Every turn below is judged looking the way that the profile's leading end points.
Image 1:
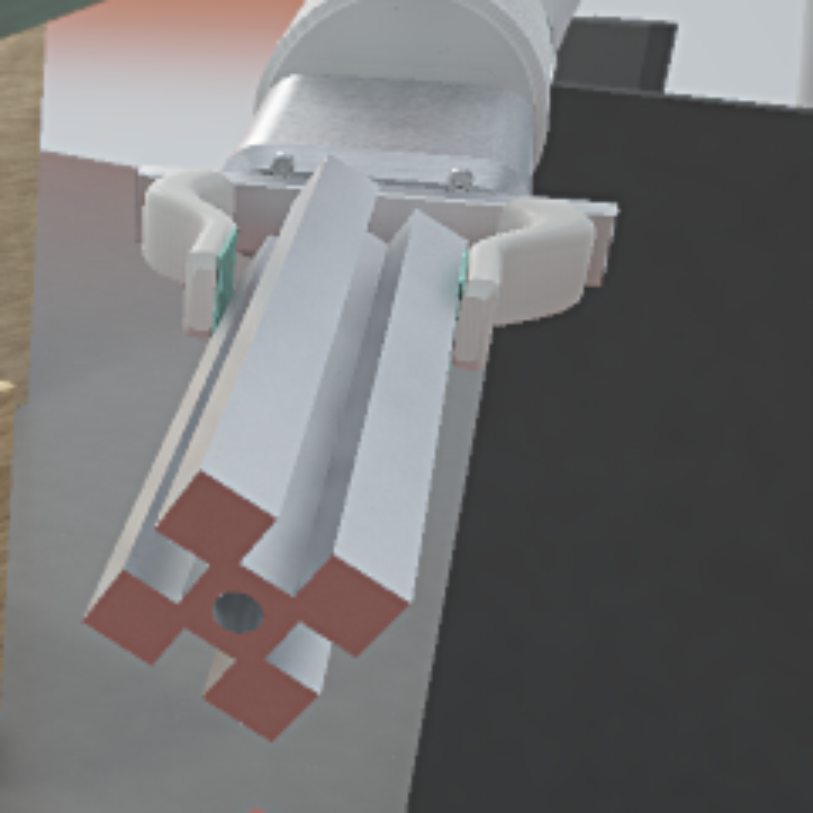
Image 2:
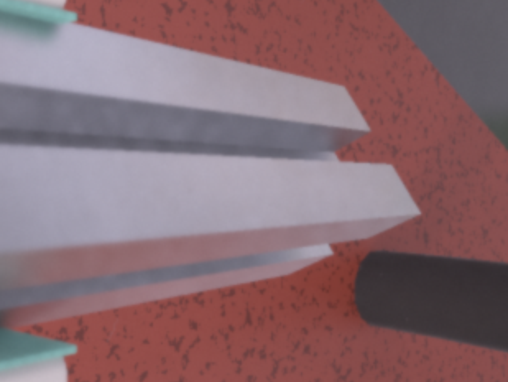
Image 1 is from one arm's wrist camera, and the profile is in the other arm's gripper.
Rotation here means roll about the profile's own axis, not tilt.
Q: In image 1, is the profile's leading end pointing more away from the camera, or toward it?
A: toward
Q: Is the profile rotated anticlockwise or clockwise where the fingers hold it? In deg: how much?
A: 28.6 deg anticlockwise
